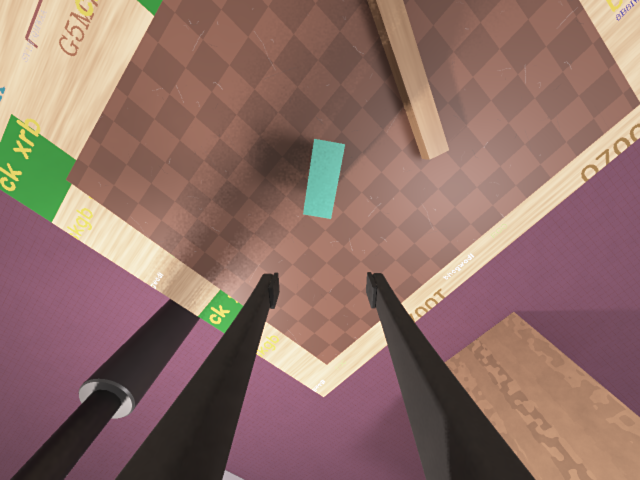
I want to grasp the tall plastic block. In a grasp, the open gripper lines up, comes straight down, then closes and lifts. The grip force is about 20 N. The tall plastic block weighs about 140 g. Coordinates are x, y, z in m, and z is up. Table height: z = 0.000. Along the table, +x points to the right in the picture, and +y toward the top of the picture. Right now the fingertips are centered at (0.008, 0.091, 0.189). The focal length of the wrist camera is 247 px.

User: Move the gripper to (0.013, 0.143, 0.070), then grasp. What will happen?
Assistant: It's held firmly, and lifts cleanly.

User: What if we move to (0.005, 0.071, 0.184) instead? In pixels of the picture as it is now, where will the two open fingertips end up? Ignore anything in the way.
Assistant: (277, 306) and (357, 306)

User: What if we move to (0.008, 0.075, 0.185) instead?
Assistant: (281, 302) and (363, 301)

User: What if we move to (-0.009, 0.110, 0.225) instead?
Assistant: (218, 284) and (341, 283)

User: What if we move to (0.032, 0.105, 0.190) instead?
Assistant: (323, 258) and (414, 258)
